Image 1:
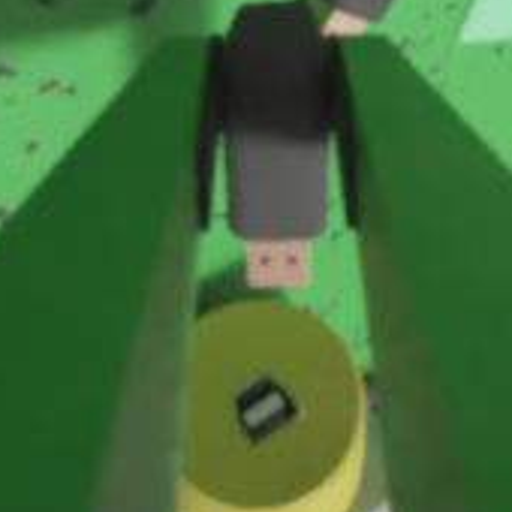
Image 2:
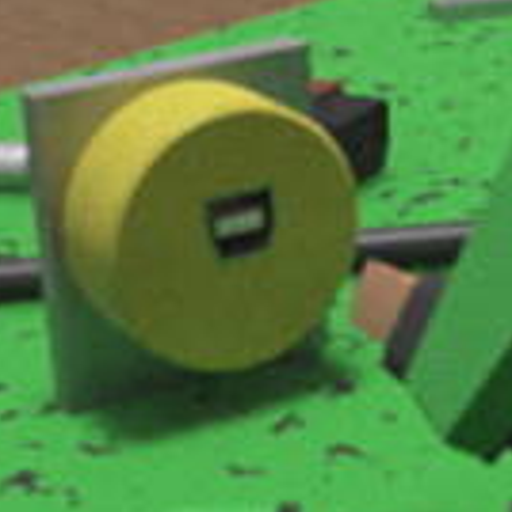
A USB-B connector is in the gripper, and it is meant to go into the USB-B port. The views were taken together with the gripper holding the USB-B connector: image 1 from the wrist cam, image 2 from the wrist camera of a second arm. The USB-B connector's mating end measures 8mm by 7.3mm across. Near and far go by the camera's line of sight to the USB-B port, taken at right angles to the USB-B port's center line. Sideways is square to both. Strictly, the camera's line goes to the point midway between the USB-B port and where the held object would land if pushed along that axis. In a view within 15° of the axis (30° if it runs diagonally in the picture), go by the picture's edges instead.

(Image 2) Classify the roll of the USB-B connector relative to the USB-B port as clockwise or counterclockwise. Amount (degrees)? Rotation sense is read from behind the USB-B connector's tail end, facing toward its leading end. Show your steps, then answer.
Across its leading end, its midline runs from (367, 331) to (396, 270)
Matched to the USB-B port, that would run from (383, 332) to (379, 269)
So it's rolled about 33° clockwise
=> 33° clockwise

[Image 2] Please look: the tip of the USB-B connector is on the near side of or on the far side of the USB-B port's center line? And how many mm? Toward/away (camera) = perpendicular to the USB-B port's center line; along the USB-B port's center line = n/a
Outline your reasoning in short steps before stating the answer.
Image 2: leading end at (381, 301), USB-B port at (241, 224)
Image 1: leading end at (278, 263), USB-B port at (263, 406)
Let g be the gap along the axis, d the offset away from image 2's camera, and s the offset downward in image 2
s ≈ -0.3 mm
In image 2 it looks 17.1 mm out along the axis: 0.52 g + 0.85 d = 17.1
In image 1 it looks 2.8 mm across the axis (right is positive): -0.99 d + 0.14 s = 2.8
Solving: g = 37.6 mm, d = -2.9 mm
=> 2.9 mm to the near side
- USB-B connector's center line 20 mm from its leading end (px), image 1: (276, 164)
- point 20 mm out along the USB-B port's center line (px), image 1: (260, 333)
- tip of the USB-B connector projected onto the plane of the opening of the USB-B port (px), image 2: (225, 212)
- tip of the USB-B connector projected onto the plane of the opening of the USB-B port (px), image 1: (281, 410)
